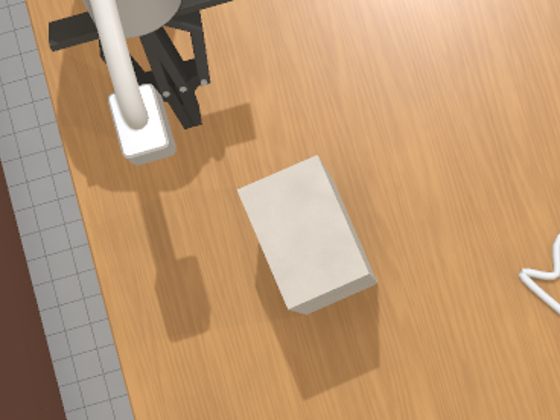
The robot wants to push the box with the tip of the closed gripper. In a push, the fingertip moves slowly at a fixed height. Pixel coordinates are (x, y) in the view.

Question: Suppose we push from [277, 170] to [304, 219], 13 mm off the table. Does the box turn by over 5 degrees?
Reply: No

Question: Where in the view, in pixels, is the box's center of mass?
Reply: [311, 239]
